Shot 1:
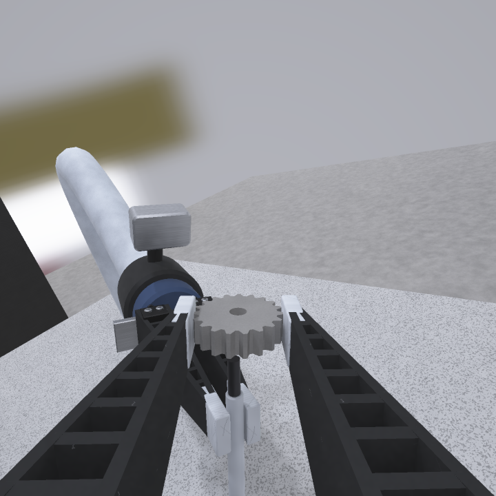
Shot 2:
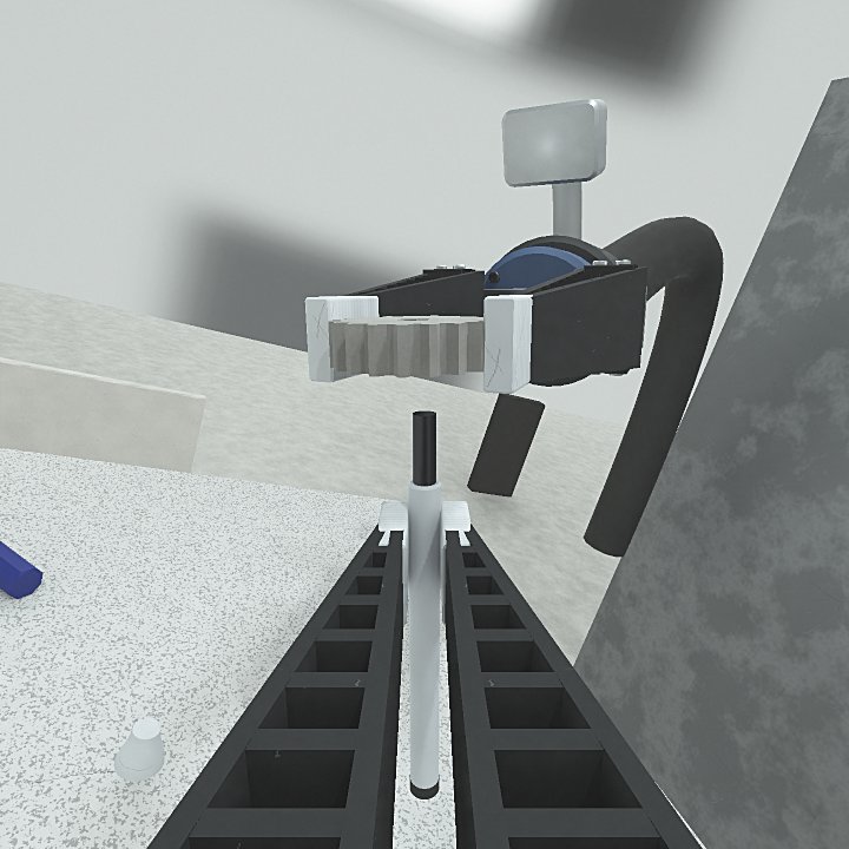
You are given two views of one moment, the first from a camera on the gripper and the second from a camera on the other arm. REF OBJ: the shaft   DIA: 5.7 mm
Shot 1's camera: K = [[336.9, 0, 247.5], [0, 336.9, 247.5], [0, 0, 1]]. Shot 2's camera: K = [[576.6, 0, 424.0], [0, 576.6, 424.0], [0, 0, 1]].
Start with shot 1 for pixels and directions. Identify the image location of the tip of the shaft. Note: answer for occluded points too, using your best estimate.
(233, 358)
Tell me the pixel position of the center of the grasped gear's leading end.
(238, 333)
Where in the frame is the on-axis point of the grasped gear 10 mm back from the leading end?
(238, 312)
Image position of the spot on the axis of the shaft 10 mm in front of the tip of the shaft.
(233, 338)
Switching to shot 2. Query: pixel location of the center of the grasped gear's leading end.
(414, 365)
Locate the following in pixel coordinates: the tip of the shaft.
(424, 413)
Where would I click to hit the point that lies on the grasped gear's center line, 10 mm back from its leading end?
(413, 321)
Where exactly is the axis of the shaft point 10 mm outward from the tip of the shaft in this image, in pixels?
(424, 371)
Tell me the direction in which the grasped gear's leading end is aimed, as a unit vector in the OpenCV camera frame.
[0.01, 0.97, 0.23]
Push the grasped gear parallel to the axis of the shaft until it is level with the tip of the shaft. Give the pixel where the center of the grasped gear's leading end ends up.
(414, 413)
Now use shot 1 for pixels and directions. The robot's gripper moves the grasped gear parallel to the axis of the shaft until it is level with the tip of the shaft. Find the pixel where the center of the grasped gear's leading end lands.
(238, 357)
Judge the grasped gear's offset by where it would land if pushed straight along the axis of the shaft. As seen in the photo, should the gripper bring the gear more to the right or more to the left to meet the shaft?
It should bring it more to the left.
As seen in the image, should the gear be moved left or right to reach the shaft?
Left
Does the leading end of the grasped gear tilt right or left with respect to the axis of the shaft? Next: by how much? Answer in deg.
Left, 1°
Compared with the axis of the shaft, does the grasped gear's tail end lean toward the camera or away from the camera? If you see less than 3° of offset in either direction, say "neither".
neither
